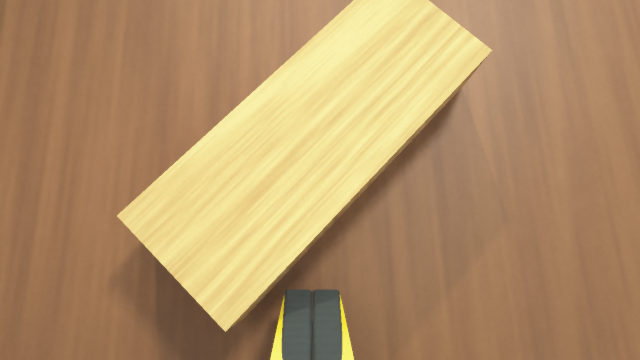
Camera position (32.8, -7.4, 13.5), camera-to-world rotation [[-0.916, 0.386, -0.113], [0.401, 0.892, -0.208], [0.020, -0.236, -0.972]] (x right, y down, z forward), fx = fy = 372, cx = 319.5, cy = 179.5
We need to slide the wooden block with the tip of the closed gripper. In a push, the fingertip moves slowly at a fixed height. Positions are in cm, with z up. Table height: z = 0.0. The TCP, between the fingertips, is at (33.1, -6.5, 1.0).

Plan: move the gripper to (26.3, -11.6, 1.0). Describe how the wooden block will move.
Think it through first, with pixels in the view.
The push goes from (312, 299) to (428, 89).
In the view, it goes mostly up.
The center of mass is at (316, 141).
The push's line passes right of the center of mass.
Pushing up, right of the center of mass, turns it counterclockwise.
Answer: It slides, and turns counterclockwise by about 5° (seen from above).
